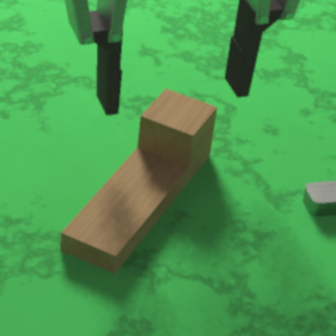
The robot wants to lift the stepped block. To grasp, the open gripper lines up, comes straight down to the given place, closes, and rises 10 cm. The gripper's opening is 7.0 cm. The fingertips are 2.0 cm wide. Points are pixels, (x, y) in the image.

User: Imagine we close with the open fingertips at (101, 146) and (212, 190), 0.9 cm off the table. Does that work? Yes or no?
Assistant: Yes
